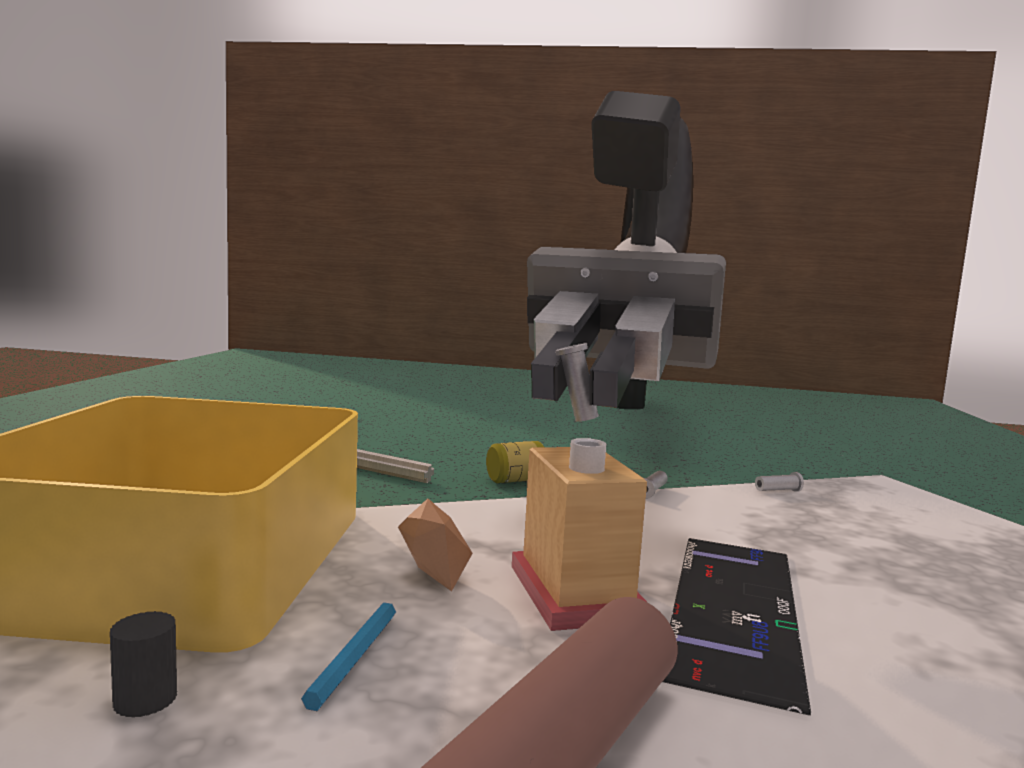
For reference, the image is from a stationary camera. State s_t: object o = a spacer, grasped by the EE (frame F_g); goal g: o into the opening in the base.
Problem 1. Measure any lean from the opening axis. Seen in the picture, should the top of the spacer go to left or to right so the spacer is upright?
right
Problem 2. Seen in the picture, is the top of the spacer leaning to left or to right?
left
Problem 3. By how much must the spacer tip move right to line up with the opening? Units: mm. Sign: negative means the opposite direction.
1
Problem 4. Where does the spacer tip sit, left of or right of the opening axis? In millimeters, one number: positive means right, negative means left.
-1
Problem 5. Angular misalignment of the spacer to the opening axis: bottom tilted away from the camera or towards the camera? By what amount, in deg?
2.8 degrees towards
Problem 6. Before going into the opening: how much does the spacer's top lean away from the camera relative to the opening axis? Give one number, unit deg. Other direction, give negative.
2.8
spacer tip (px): (586, 418)
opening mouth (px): (588, 442)
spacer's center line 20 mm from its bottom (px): (576, 371)
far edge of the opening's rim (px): (588, 439)
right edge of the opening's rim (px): (600, 443)
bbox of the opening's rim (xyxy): [576, 439, 600, 445]
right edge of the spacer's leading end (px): (598, 416)
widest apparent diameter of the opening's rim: 25 px
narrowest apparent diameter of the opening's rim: 6 px
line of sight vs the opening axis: 76.1 degrees
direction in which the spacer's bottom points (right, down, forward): [0.22, 0.97, 0.07]
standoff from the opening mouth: 10 mm
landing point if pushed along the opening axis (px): (585, 442)
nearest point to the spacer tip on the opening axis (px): (590, 418)
